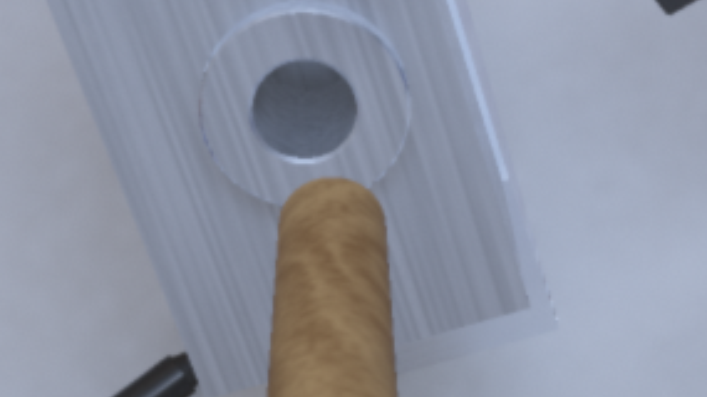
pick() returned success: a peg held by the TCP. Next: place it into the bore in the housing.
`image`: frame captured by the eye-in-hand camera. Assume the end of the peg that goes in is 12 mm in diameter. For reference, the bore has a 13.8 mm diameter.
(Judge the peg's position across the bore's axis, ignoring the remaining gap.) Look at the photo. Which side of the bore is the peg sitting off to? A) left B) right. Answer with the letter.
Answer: B

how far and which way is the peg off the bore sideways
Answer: 3.6 mm right

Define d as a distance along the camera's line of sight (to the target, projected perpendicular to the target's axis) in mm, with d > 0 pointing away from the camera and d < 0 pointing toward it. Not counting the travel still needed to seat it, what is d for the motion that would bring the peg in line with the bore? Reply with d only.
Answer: 1.4

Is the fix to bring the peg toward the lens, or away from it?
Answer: Away from the lens, 1.4 mm.
